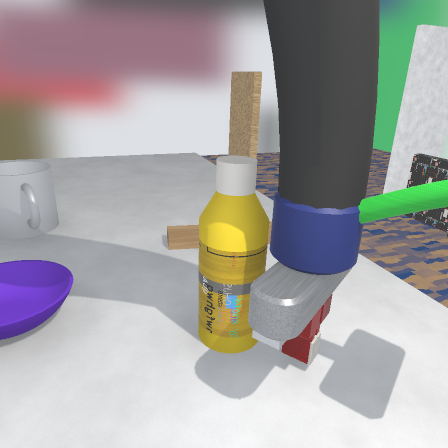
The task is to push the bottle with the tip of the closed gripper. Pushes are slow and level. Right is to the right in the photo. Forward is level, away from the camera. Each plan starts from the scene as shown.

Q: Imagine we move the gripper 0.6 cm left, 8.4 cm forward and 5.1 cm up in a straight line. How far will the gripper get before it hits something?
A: About 1.6 cm

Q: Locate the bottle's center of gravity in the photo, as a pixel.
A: (232, 266)

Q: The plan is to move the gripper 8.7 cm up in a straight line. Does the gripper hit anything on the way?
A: No.
